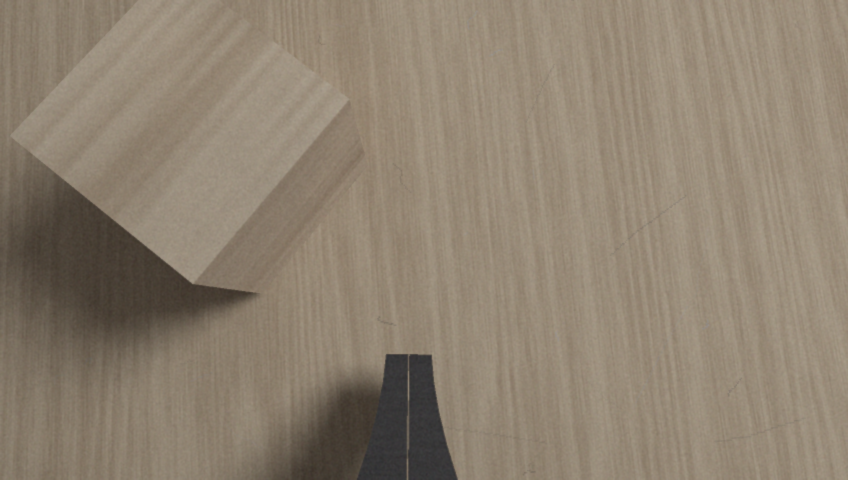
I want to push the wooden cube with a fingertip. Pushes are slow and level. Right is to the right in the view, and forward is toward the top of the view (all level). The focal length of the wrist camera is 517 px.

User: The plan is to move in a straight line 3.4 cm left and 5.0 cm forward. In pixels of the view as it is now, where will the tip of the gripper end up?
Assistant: [276, 165]

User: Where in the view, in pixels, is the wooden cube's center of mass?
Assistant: [224, 153]

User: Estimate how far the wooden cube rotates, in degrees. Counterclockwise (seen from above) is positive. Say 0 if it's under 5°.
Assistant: 17
